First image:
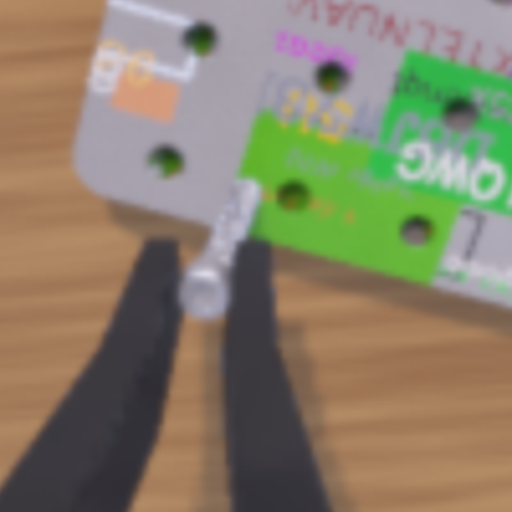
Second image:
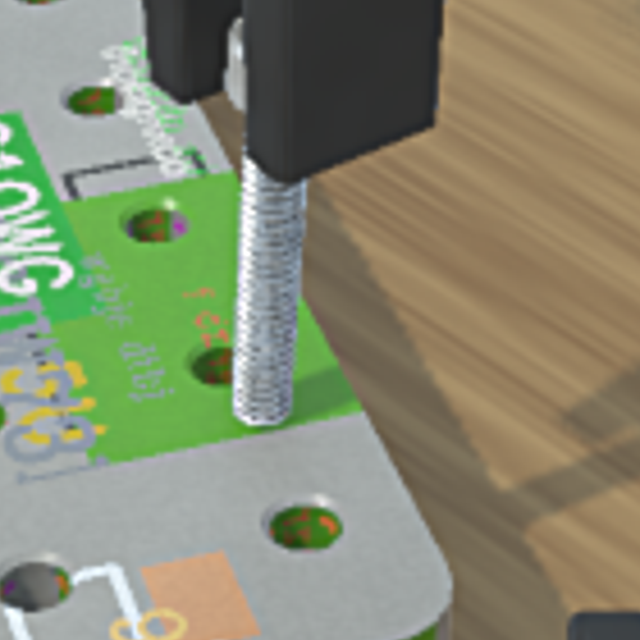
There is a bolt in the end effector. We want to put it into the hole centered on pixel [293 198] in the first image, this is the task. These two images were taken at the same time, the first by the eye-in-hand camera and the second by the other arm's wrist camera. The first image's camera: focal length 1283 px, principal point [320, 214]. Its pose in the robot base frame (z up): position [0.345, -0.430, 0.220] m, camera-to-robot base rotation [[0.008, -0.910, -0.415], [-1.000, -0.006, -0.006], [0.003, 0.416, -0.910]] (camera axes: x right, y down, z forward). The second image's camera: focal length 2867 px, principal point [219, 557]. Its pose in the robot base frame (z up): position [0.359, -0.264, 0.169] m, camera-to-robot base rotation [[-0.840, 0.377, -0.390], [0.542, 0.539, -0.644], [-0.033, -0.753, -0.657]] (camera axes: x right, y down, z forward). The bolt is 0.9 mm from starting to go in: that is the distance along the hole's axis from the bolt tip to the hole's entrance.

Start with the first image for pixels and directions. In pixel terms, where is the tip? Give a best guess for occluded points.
[246, 191]
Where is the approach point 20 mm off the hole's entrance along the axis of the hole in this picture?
[291, 251]
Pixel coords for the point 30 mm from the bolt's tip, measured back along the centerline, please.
[212, 274]
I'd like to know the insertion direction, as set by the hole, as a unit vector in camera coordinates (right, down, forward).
[0.00, -0.42, 0.91]
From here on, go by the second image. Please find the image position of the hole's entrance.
[226, 361]
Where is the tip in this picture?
[261, 407]
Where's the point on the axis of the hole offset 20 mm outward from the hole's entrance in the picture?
[218, 159]
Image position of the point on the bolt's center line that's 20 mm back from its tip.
[272, 216]
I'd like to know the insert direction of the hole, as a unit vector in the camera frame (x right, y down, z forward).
[0.03, 0.75, 0.66]
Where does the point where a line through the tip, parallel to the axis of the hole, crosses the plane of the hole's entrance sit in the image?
[261, 416]
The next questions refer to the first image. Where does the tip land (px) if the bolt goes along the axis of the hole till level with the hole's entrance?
[246, 189]
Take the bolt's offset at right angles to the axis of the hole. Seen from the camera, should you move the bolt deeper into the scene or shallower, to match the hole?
Deeper
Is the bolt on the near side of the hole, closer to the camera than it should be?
Yes
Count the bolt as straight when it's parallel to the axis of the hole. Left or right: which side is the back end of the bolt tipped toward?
Left
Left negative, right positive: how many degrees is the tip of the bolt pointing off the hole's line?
6°
